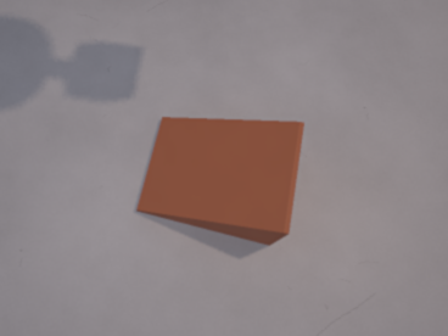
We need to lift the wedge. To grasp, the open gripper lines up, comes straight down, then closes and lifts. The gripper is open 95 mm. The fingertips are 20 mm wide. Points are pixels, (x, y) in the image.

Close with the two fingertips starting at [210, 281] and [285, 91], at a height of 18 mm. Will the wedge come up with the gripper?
Yes.
